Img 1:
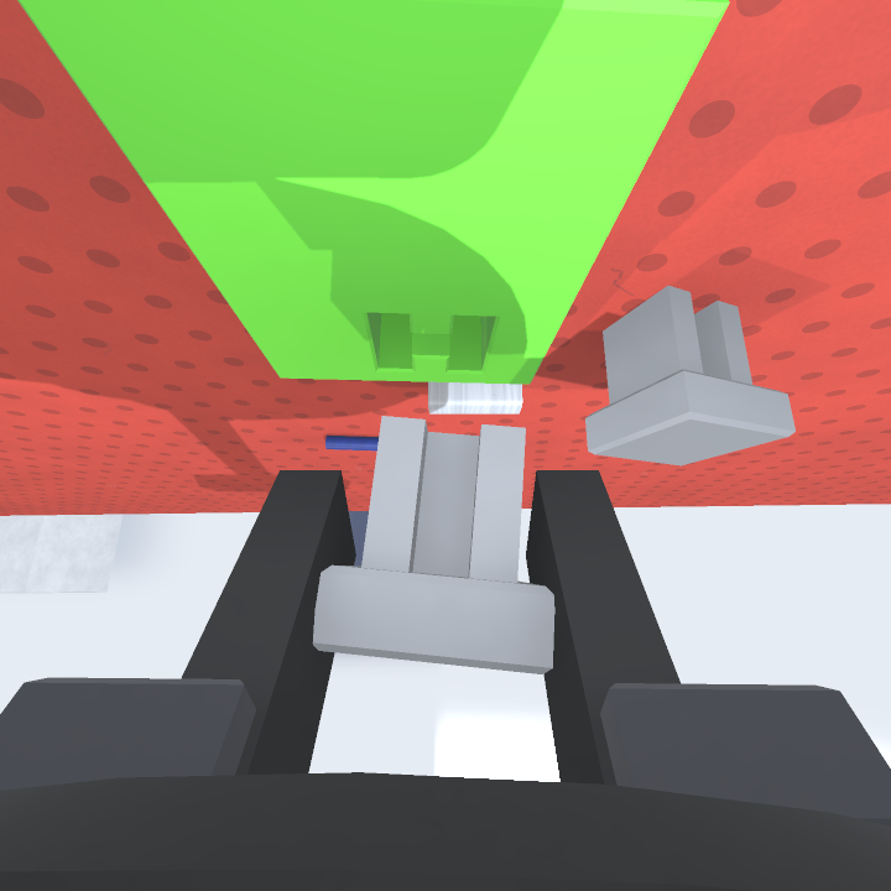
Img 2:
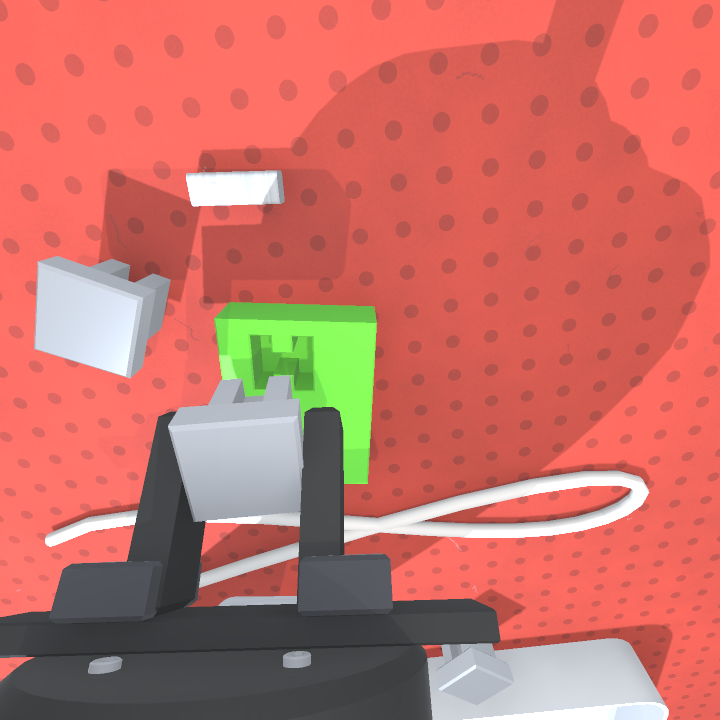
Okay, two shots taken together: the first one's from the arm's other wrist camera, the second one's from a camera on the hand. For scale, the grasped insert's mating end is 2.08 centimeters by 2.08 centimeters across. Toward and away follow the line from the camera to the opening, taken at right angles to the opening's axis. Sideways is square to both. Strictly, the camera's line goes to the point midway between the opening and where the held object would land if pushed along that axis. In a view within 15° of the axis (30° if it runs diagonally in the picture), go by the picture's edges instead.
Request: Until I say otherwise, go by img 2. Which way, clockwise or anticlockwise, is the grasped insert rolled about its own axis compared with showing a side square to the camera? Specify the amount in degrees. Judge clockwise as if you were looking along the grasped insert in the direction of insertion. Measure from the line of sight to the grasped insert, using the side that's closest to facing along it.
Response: anticlockwise, 20 deg
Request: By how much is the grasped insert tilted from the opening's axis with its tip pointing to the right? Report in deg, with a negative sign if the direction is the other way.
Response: -4
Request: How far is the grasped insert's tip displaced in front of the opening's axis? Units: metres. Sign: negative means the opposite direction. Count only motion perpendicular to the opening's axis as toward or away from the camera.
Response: -0.006
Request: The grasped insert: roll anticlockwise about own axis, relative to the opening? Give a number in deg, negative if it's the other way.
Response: +4
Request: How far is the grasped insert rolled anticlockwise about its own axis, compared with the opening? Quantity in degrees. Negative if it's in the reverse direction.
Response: +4
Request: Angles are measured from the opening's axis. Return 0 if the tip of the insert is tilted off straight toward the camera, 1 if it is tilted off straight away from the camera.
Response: 1
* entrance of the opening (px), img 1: [430, 347]
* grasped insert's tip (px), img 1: [453, 440]
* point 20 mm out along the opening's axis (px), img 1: [428, 450]
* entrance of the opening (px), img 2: [282, 364]
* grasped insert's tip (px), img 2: [260, 406]
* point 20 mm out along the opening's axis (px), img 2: [271, 393]
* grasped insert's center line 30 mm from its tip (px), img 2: [243, 470]
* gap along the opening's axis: 0.020 m
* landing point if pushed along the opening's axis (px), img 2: [272, 377]
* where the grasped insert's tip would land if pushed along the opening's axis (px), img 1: [454, 334]
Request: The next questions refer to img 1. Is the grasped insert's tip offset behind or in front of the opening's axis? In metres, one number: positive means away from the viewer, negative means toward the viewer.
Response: -0.005
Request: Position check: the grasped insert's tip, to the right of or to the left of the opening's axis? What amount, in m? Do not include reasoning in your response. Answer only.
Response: right, 0.004 m
